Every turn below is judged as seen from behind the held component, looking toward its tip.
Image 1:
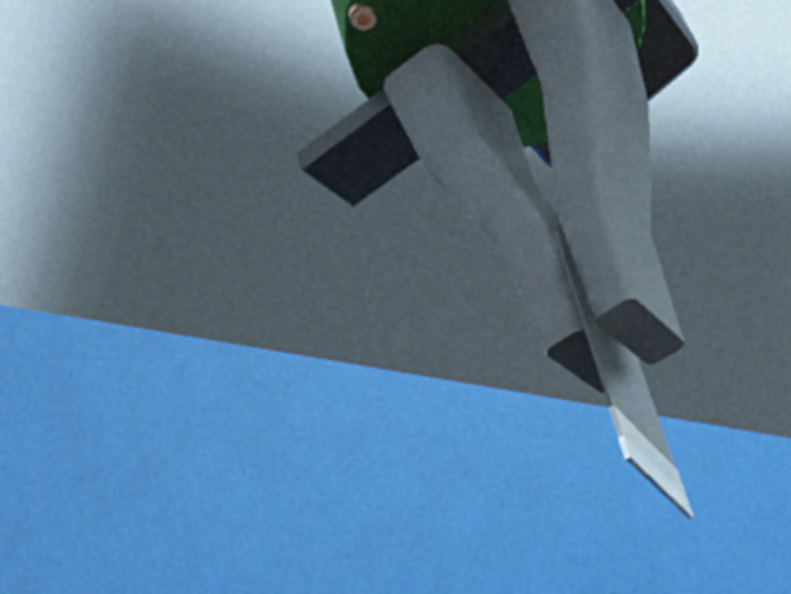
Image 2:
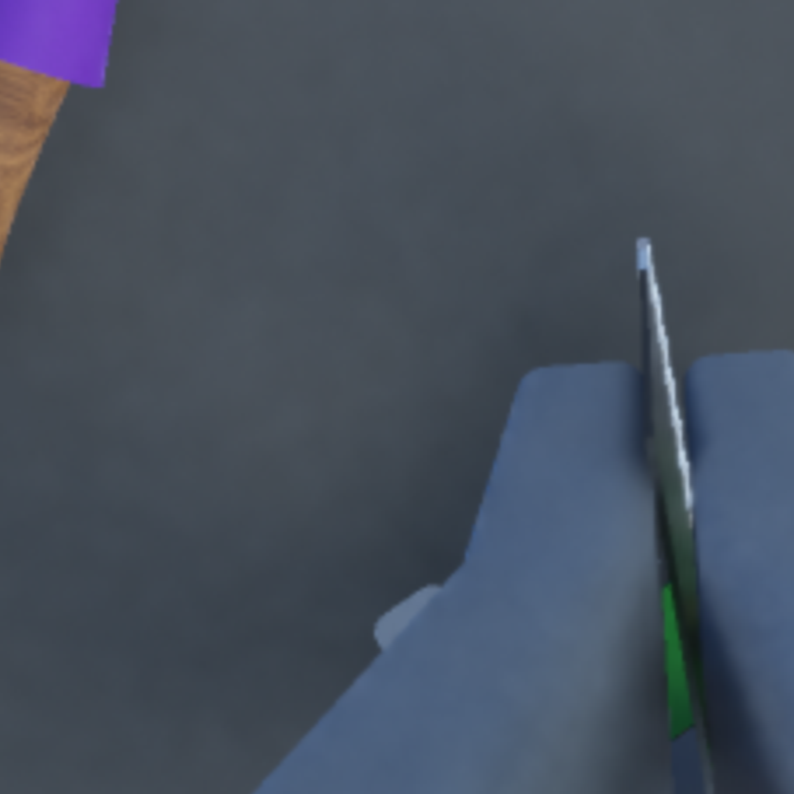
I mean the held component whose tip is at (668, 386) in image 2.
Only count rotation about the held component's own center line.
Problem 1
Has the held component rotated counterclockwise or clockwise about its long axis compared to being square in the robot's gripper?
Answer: counterclockwise
